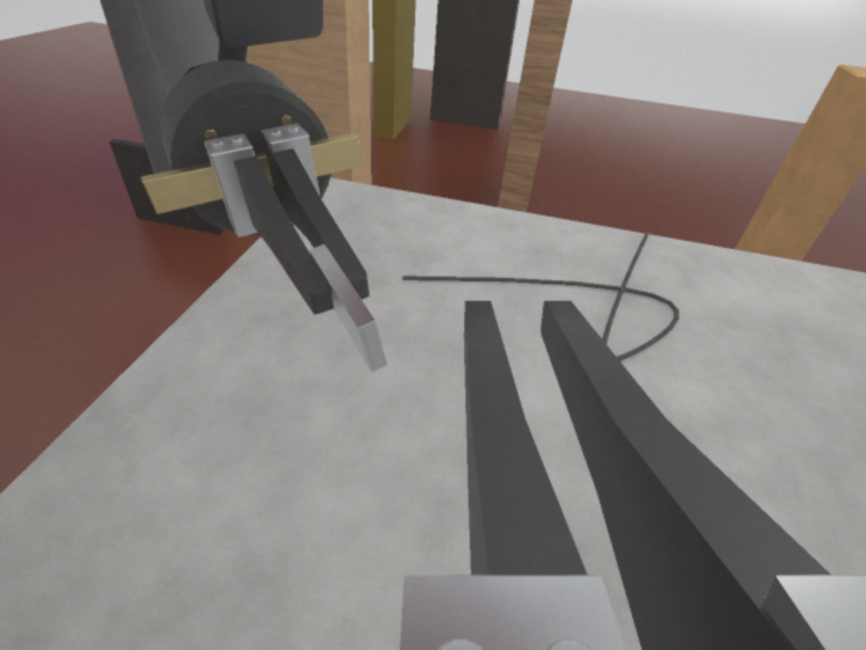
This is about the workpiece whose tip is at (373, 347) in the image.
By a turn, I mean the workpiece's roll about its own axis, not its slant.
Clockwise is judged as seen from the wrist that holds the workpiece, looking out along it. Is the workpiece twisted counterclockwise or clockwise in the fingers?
clockwise
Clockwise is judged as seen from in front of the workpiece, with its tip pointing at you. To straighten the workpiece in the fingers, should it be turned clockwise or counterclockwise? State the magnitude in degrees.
clockwise, 6 deg
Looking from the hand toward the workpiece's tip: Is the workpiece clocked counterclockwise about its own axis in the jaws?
no
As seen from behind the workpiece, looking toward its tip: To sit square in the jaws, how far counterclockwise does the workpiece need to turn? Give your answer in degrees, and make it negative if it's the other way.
6
